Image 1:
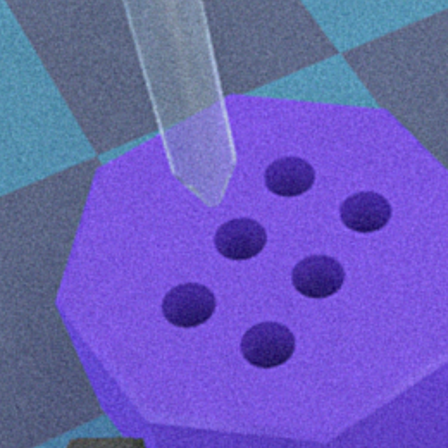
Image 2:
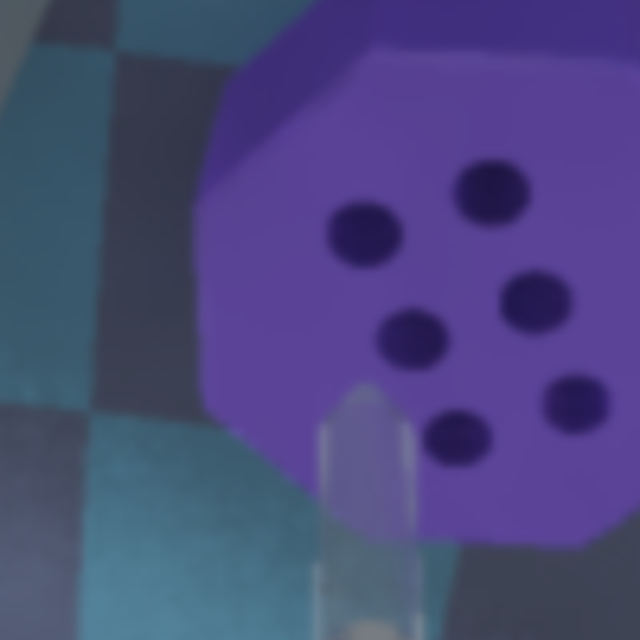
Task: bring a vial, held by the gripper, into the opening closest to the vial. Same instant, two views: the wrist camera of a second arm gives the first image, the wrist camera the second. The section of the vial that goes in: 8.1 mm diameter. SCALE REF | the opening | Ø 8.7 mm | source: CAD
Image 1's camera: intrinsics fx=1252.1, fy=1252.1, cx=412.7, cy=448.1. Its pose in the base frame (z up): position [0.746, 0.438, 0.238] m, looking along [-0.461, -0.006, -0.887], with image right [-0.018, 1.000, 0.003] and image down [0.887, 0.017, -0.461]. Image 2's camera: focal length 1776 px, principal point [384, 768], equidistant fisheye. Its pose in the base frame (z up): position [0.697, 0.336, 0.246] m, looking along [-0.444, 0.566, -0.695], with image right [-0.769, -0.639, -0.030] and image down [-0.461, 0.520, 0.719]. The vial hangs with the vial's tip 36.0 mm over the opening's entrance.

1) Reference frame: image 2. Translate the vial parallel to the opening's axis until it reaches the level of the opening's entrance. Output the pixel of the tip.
[378, 210]

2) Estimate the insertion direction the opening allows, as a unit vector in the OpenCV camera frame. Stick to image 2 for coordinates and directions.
[0.03, -0.72, 0.69]

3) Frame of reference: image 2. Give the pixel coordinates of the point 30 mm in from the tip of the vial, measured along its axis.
[368, 601]

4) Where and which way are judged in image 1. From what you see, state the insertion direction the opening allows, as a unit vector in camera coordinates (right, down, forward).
[0.00, 0.46, 0.89]

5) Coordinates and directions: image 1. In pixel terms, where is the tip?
[213, 200]

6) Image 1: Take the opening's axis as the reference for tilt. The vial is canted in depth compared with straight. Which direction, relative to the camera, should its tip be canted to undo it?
Away from the camera

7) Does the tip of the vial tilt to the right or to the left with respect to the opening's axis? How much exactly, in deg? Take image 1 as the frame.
Right, 1.3°

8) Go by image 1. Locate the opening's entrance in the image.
[267, 344]

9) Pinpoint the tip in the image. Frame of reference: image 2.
[365, 391]

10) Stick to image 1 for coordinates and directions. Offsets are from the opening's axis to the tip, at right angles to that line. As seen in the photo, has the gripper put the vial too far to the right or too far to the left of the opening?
It has put it too far to the left.

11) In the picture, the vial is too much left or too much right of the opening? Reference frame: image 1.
Too much left

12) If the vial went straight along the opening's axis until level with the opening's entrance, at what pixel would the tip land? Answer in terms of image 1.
[245, 349]

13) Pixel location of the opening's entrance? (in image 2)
[364, 235]

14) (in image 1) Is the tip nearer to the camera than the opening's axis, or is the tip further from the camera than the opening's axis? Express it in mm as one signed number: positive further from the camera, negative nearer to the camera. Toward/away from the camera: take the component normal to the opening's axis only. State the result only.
0

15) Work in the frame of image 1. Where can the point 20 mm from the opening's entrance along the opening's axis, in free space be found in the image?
[253, 268]

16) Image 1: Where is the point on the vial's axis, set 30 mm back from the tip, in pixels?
[166, 16]
